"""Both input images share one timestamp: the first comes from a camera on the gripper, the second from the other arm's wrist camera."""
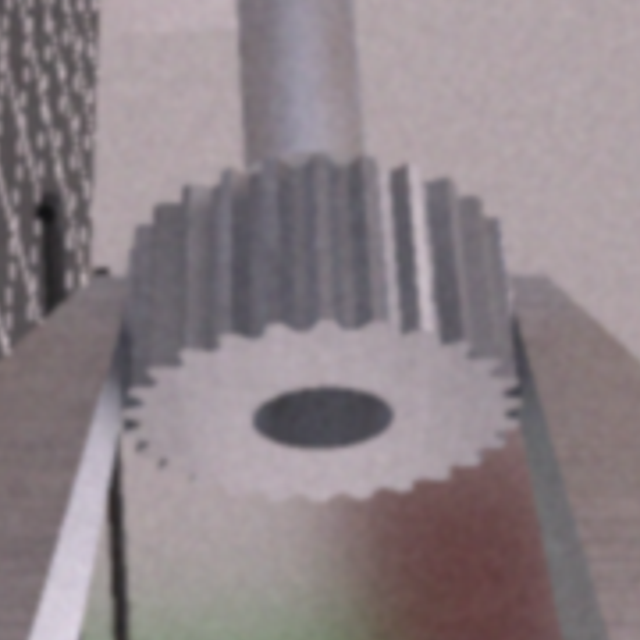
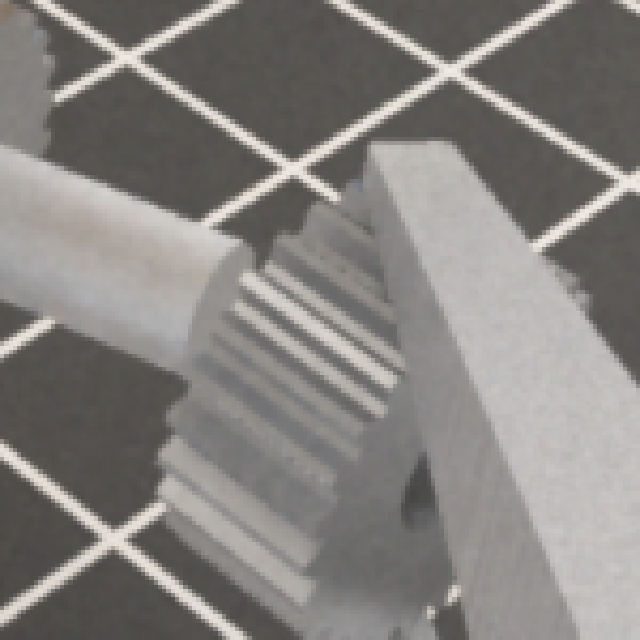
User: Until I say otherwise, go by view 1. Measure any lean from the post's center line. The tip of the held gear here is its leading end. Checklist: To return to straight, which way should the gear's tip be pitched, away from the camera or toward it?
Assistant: The tip should be pitched 16° toward the camera.
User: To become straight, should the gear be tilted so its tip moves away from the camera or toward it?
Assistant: It should be tilted so its tip moves toward the camera.
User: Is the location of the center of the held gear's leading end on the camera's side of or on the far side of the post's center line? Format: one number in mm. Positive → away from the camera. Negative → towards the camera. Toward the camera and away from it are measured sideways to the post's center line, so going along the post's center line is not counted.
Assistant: -1.5
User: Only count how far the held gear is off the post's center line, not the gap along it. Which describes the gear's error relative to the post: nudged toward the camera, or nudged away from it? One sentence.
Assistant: It's nudged toward the camera.
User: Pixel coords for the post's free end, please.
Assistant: [306, 171]
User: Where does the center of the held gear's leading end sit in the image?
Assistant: [316, 259]
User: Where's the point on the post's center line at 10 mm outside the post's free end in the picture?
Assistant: [313, 275]
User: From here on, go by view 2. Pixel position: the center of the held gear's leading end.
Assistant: [308, 358]
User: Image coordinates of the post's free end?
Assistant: [220, 311]
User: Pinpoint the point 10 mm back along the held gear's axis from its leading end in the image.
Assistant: [401, 426]
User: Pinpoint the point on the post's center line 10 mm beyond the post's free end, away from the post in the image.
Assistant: [328, 356]
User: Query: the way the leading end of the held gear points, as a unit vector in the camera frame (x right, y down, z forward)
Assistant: [-0.72, -0.41, 0.56]
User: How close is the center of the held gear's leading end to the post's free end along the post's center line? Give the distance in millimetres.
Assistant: 8.9 mm
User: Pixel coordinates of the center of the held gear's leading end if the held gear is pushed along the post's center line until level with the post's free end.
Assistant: [211, 318]
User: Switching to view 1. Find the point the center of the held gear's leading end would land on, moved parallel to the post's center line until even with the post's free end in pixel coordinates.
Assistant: [310, 166]
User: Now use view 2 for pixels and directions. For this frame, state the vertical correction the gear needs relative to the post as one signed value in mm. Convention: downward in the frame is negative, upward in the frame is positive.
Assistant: +0.8 mm
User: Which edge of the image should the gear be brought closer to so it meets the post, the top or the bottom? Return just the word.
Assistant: top
